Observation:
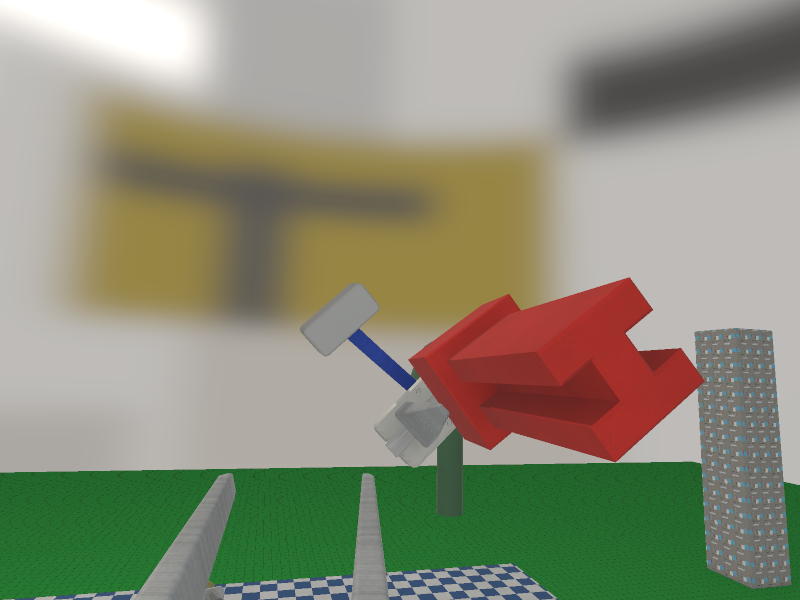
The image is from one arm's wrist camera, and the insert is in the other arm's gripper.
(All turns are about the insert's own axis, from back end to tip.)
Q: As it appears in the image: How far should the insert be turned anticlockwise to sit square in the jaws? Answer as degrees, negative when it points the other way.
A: 7
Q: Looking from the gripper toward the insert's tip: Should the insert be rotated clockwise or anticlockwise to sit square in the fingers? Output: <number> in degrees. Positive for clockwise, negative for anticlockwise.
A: 7
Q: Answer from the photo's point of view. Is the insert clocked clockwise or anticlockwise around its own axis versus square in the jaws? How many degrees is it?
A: 7° clockwise
